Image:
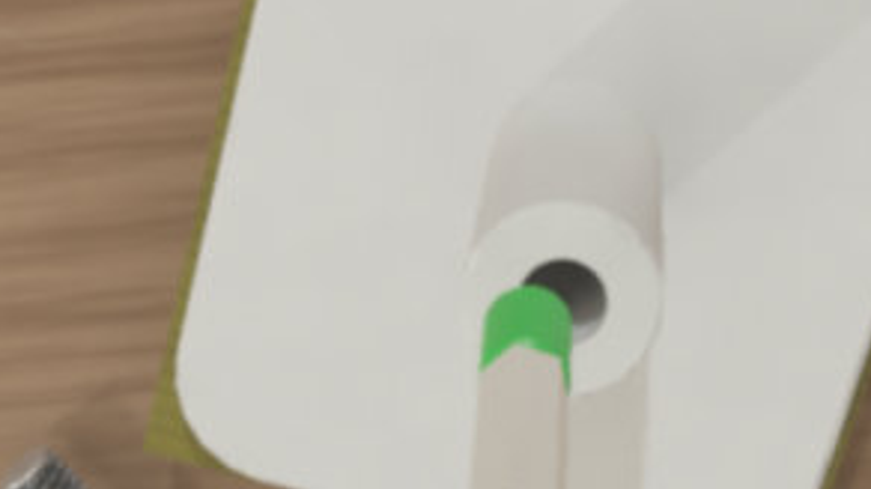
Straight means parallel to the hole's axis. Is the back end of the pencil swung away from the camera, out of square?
Yes
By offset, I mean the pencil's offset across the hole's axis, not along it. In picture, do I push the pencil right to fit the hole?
Yes
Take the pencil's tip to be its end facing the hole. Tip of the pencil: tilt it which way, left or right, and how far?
2° to the right
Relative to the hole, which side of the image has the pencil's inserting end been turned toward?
Left
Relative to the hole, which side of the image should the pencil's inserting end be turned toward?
Right
